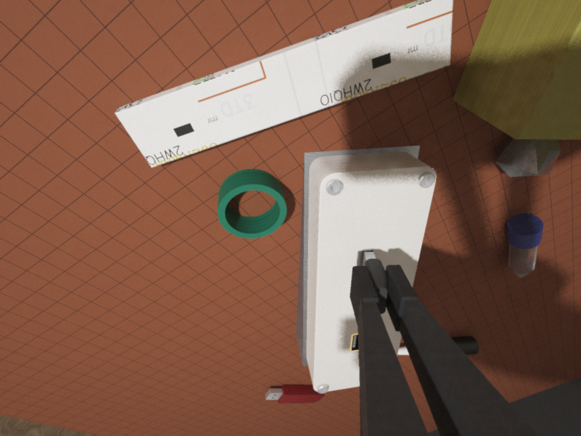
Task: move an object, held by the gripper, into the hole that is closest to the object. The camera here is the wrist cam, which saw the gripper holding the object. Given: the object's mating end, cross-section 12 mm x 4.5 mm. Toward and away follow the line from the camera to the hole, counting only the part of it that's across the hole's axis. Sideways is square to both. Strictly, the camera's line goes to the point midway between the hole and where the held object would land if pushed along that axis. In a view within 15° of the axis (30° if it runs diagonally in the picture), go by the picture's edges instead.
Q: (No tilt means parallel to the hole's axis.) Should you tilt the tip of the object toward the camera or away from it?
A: toward
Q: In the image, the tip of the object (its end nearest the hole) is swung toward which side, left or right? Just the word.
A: right
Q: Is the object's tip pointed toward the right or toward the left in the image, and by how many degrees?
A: Toward the right, 7°
